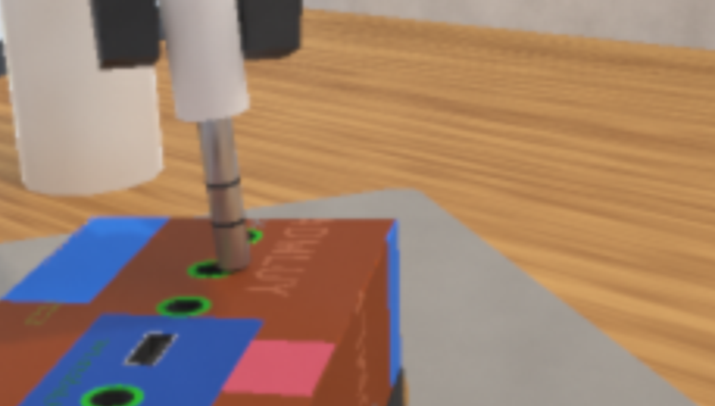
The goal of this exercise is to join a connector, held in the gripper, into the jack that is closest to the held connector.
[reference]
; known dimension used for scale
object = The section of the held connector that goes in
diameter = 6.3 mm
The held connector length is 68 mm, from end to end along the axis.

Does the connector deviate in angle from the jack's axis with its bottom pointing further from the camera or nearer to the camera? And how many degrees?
further, 1°
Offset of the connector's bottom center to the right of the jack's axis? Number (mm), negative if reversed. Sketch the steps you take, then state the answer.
Bottom at (235, 268), jack at (212, 269)
Gap along the axis ≈ 0.3 mm
Pushed straight in, it lands at (235, 269)
Its miss has a component of 22.2 px to the right
Scale that way ≈ 5.36 px/mm
Offset = 22.2 / 5.36 = 4.1 mm
Answer: 4.1
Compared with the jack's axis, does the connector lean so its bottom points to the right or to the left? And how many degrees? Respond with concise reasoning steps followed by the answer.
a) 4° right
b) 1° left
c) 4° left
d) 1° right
Bottom at (235, 268)
30 mm back along its center line: (212, 111)
If it were straight, that would be at (223, 109)
The difference has a component of 11.2 px to the left
At about 5.65 px/mm, that's 11.2 / 5.65 = 2.0 mm
Its tail end leans asin(2.0 / 30) = 4° that way, so its bottom points to the right
Answer: a
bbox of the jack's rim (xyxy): [194, 263, 231, 275]
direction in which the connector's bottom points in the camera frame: [0.16, 0.90, 0.40]
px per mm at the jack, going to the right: 5.3
